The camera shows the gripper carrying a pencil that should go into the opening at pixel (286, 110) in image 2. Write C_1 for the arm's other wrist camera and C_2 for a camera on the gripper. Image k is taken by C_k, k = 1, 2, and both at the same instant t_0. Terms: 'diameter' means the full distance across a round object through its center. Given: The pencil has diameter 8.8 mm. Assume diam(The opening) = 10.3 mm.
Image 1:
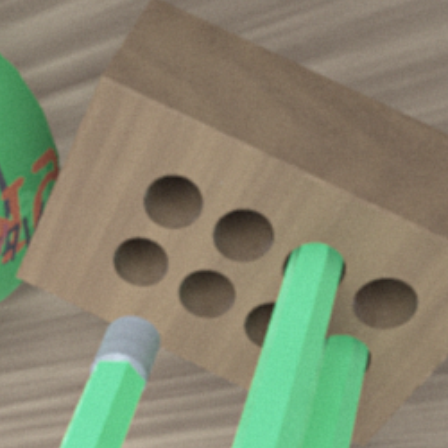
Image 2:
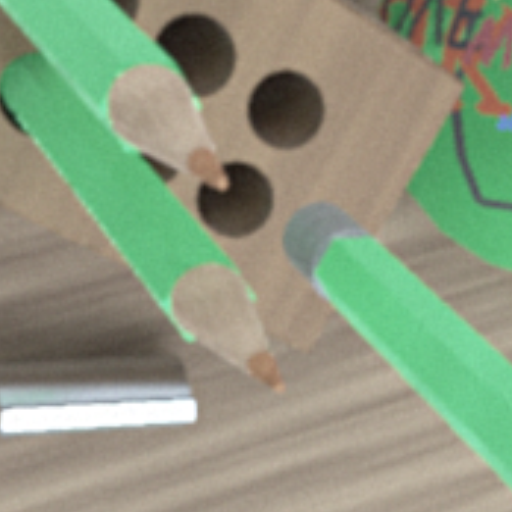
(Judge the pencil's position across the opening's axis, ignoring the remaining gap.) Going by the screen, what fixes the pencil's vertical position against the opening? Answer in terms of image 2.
Bring it higher
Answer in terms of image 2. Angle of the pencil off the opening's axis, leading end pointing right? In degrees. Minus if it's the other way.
0
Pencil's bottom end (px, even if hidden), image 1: (134, 335)
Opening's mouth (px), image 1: (140, 262)
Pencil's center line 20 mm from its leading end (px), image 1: (103, 415)
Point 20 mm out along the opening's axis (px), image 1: (111, 323)
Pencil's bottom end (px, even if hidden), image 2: (316, 236)
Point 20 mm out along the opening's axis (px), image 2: (343, 161)
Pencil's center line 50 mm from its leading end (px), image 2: (493, 407)
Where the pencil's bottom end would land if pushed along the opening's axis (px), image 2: (231, 149)
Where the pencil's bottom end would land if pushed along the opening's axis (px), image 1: (178, 236)
